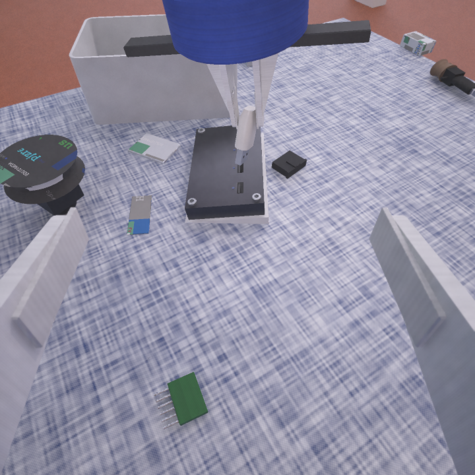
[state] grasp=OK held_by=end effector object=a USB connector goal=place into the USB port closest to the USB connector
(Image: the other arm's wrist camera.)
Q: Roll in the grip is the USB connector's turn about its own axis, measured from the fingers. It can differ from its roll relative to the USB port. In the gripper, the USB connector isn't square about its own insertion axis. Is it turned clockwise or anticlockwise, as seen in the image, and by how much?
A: clockwise, 16°

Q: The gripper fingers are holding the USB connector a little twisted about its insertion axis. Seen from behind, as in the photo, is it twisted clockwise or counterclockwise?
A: Clockwise

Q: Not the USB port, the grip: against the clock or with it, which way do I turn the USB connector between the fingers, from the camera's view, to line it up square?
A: against

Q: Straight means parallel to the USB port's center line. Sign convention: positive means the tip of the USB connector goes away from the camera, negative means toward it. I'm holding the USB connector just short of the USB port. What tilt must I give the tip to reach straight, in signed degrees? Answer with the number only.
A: 10

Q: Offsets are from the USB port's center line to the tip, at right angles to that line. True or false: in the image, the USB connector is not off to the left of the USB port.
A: True

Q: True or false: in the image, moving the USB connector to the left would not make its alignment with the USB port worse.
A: True

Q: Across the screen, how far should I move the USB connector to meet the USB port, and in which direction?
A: 3.5 mm to the left

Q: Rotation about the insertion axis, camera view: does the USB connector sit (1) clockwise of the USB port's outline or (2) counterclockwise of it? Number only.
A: 1

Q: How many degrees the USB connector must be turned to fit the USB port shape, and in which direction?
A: 26° counterclockwise

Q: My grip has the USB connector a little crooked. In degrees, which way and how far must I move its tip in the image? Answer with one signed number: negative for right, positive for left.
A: -16°

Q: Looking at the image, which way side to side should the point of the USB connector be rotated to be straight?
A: Right
